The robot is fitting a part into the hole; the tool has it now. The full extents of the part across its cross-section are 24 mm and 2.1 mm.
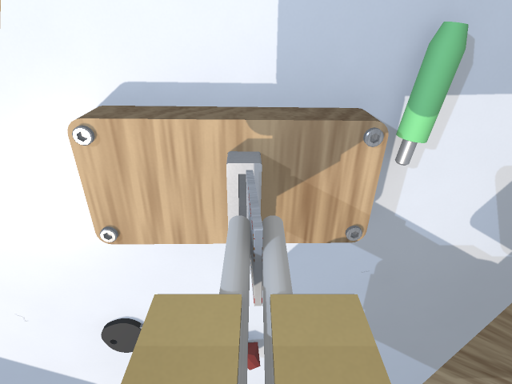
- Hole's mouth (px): [244, 207]
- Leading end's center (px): [249, 203]
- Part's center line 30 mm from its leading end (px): [257, 265]
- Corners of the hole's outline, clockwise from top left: [238, 174], [249, 174], [249, 237], [239, 237]
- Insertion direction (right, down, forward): [-0.03, -0.48, 0.88]
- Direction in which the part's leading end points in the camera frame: [-0.08, -0.48, 0.88]
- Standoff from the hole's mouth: 3.7 mm
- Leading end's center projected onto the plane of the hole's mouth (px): [249, 197]
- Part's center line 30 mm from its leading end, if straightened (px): [251, 265]

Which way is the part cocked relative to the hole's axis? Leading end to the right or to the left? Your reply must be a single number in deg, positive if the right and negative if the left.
-3

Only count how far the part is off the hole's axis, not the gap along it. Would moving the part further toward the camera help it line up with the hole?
No

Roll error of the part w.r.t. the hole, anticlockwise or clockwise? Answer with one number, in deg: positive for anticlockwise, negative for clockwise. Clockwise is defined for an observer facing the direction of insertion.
1
